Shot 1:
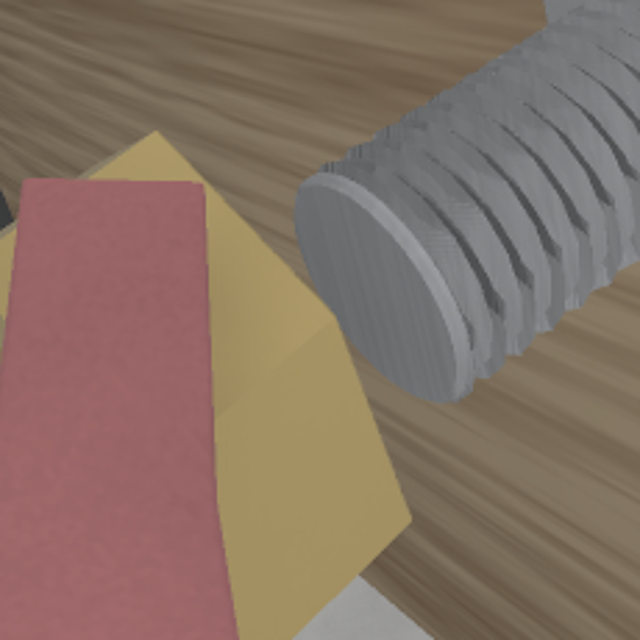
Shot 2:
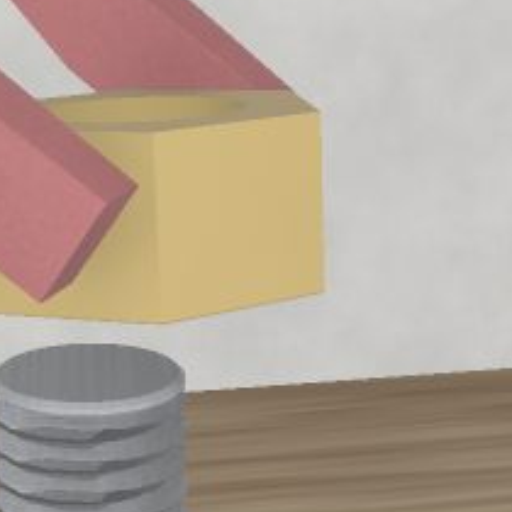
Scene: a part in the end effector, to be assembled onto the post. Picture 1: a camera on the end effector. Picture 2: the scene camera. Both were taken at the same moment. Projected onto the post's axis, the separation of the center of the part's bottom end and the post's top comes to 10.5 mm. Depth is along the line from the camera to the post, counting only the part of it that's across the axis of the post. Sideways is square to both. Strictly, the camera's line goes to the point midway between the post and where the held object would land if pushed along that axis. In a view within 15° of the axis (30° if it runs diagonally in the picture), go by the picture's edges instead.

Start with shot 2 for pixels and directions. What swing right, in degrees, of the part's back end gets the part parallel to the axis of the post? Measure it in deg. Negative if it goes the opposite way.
2.4
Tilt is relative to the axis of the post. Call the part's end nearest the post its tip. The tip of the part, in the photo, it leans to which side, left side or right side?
right
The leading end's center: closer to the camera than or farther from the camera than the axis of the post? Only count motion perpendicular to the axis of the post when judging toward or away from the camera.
Farther
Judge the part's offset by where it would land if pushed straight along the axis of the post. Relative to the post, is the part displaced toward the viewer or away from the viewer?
Away from the viewer
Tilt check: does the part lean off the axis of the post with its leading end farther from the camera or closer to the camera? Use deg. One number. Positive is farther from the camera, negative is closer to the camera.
-4.3
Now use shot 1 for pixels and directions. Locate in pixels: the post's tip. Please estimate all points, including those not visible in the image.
[369, 291]
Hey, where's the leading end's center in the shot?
[237, 320]
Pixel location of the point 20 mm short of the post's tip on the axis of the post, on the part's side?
[195, 413]
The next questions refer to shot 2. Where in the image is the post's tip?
[88, 371]
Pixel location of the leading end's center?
[147, 283]
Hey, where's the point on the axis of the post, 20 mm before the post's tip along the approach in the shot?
[85, 206]
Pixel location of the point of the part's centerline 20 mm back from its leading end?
[139, 112]
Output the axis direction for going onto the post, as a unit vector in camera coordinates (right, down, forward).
[-0.01, 0.94, 0.34]
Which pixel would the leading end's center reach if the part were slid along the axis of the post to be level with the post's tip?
[148, 368]
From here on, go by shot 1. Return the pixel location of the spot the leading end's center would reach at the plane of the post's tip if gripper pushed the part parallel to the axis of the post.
[322, 263]
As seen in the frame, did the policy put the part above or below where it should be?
Above
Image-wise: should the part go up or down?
Down
